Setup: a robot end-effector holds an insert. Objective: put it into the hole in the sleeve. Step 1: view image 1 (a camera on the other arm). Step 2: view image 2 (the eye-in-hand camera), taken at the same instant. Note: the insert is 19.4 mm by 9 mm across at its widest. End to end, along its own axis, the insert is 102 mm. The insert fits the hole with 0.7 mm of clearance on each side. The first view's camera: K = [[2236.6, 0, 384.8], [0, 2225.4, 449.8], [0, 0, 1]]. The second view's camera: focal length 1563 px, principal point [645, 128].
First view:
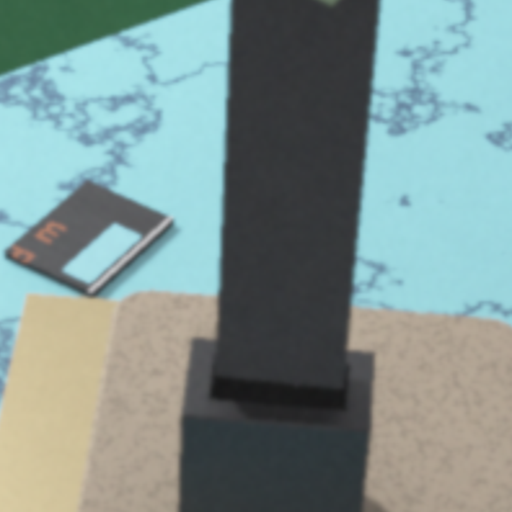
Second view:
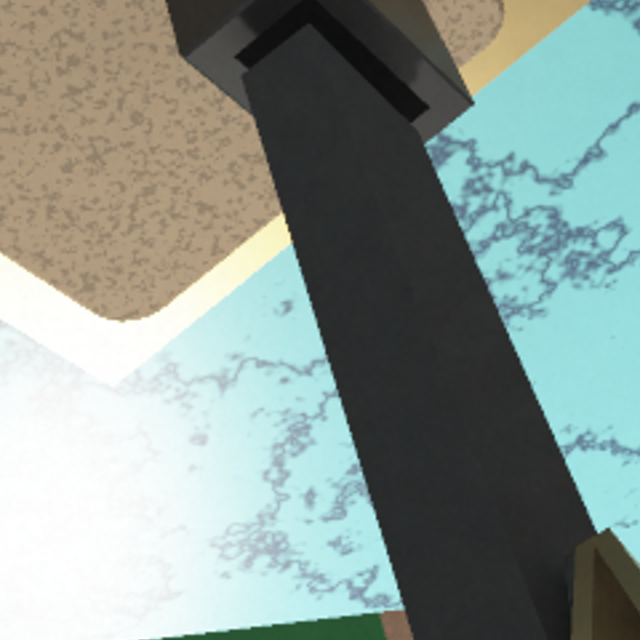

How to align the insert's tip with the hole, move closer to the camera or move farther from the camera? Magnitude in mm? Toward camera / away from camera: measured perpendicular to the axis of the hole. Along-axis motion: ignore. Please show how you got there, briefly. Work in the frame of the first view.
The first view: tip at [281, 365], hole at [280, 382]
The second view: tip at [331, 100], hole at [335, 83]
Let g be the gap along the axis, d the offset away from the first view's camera, and s the offset to the right in the first view
s ≈ 0.1 mm
In the first view it looks 2.5 mm out along the axis: 0.73 g + 0.68 d = 2.5
In the second view it looks -1.1 mm across the axis (right is positive): -0.92 d - 0.4 s = -1.1
Solving: g = 2.4 mm, d = 1.2 mm
Answer: Closer, 1.2 mm

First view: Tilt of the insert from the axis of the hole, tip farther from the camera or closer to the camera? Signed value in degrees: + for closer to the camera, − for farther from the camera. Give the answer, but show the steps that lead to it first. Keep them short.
Tip at [281, 365]
50 mm back along its center line: [300, 95]
If it were straight, that would be at [300, 95]
The difference has a component of 0.0 px closer to the camera
At about 4.34 px/mm, that's 0.0 / 4.34 = 0.0 mm
Its rear end leans asin(0.0 / 50) = 0° that way
Answer: 0

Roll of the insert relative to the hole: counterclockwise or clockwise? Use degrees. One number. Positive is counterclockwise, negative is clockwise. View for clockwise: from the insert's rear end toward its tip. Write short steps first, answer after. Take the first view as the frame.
Across its tip, its midline runs from [222, 359] to [340, 371]
Matched to the hole, that would run from [222, 360] to [340, 370]
So it's rolled about 2° clockwise
Answer: -2

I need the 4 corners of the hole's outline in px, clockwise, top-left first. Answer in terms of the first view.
[214, 353], [350, 364], [347, 411], [208, 400]

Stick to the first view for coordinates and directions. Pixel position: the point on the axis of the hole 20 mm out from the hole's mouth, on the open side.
[286, 281]

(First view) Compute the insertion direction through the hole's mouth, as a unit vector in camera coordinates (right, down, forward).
[-0.08, 0.71, 0.70]

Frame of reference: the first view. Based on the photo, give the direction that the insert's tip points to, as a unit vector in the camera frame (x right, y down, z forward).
[-0.08, 0.71, 0.70]

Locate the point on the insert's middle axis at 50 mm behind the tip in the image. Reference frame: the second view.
[453, 422]

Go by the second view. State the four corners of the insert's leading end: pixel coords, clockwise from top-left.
[249, 71], [306, 28], [407, 127], [354, 168]

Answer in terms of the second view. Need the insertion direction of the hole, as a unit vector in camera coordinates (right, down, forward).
[-0.36, -0.55, 0.75]

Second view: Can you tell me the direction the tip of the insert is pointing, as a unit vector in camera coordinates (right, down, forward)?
[-0.36, -0.55, 0.75]

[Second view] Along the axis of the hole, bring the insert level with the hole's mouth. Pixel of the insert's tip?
[327, 89]

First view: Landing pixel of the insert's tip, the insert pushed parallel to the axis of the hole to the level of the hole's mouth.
[280, 376]
